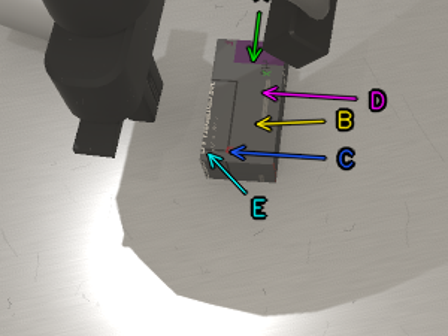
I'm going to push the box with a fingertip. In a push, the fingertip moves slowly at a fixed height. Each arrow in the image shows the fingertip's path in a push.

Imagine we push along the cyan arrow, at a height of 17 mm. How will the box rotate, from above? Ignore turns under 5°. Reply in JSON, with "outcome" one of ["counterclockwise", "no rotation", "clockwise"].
{"outcome": "clockwise"}
